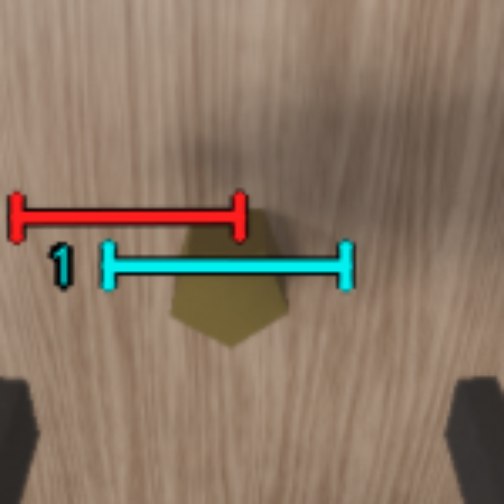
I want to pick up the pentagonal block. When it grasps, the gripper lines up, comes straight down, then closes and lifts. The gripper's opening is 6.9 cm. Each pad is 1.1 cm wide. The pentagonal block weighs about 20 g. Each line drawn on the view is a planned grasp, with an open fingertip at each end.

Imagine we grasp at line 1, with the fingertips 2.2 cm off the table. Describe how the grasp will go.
It's held firmly, and lifts cleanly.
